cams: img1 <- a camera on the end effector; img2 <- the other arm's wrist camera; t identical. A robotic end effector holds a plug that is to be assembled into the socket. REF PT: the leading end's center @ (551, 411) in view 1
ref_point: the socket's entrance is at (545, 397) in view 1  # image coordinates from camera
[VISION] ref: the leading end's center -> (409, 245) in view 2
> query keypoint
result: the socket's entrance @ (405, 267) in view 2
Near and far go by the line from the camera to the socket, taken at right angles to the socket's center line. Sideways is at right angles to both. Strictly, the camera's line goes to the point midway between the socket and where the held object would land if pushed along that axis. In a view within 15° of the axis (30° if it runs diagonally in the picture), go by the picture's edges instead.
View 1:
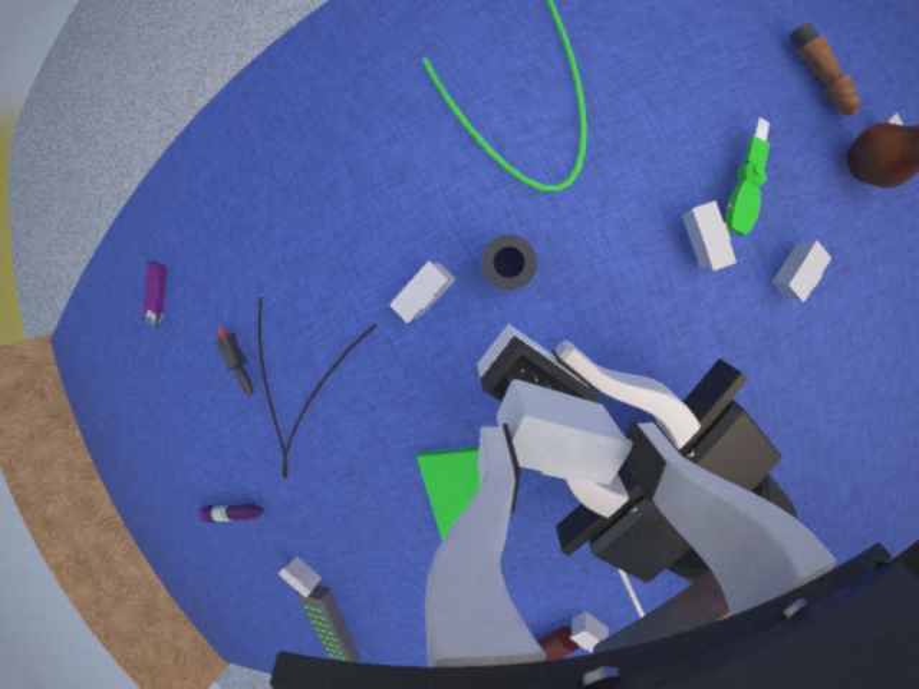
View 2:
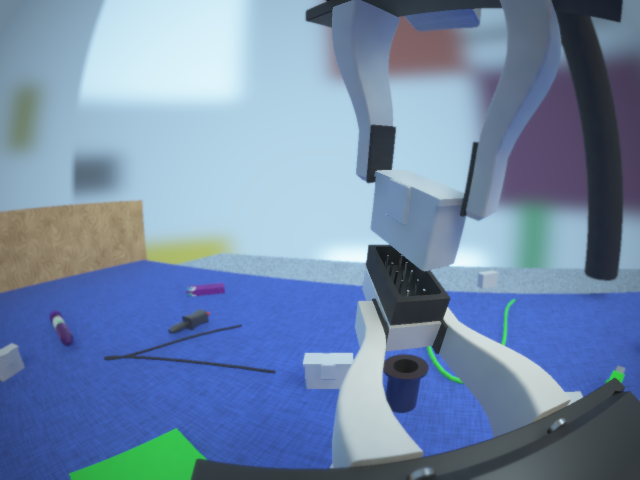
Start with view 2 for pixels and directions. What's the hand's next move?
Twist the plug 16° clockwise, as seen from its rear end. Then guide it straight in.
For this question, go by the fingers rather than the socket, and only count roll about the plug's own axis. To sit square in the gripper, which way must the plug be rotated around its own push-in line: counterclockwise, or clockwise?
It must be rotated counterclockwise, by 17 degrees.
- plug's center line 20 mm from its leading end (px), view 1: (568, 448)
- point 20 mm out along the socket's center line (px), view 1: (560, 429)
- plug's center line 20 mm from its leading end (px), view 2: (418, 189)
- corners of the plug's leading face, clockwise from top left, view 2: (368, 228), (399, 225), (455, 264), (423, 272)
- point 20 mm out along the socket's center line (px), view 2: (415, 216)
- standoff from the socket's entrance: 9.2 mm
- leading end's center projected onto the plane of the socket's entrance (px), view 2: (404, 267)
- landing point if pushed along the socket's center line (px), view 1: (544, 398)
